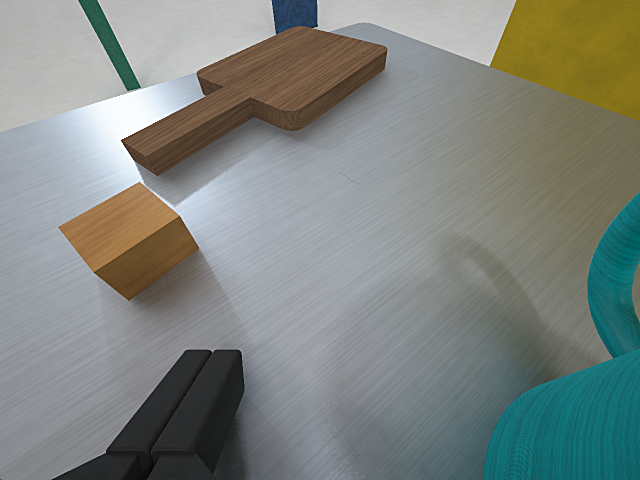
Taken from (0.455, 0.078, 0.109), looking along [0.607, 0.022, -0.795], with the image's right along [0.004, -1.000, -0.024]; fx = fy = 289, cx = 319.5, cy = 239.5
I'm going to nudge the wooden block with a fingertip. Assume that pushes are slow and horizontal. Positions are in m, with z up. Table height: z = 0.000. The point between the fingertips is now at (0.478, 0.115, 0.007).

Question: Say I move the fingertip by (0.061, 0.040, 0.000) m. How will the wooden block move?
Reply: It slides, and turns counterclockwise by about 35° (seen from above).

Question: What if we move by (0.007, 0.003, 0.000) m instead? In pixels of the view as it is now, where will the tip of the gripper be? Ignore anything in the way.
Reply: (210, 350)
